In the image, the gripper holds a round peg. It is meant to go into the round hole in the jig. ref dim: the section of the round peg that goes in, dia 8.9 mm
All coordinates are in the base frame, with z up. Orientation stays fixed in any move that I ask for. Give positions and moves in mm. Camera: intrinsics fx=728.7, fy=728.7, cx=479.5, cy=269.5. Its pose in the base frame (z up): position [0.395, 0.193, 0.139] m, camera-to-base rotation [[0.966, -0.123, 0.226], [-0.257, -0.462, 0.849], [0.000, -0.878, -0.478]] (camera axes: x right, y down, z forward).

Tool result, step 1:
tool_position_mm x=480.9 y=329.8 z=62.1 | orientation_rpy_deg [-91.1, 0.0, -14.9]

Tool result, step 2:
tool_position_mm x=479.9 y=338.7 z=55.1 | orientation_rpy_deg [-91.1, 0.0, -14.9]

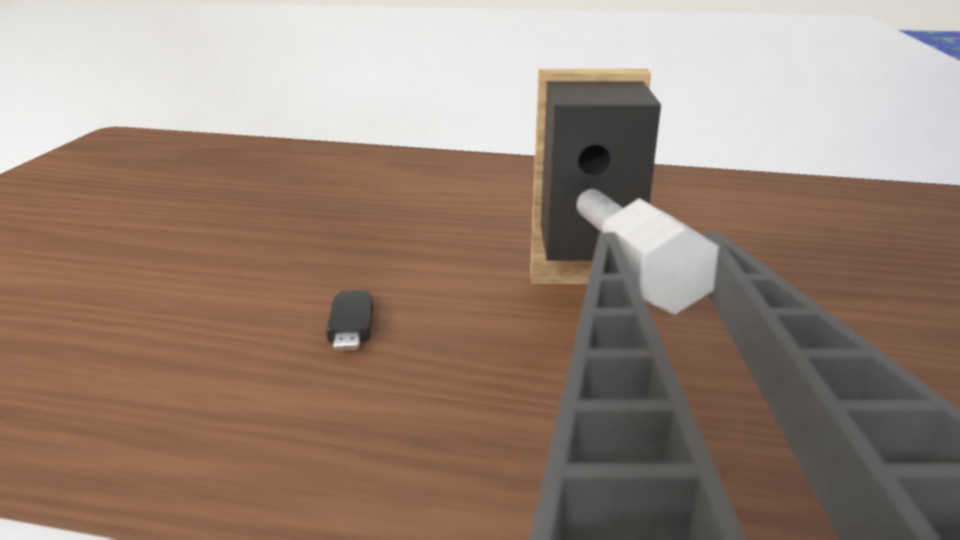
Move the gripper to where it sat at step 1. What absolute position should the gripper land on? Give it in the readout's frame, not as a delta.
x=480.9 y=329.8 z=62.1
